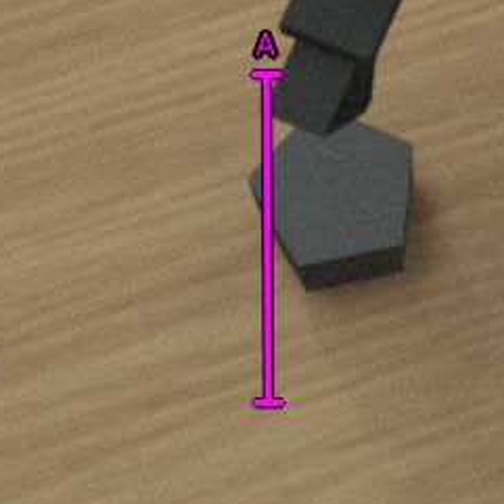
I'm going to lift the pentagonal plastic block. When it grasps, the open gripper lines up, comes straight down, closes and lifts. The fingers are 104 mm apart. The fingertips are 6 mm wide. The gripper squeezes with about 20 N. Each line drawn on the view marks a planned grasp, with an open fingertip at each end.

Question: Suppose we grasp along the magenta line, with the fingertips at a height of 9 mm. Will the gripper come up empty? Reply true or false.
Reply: true
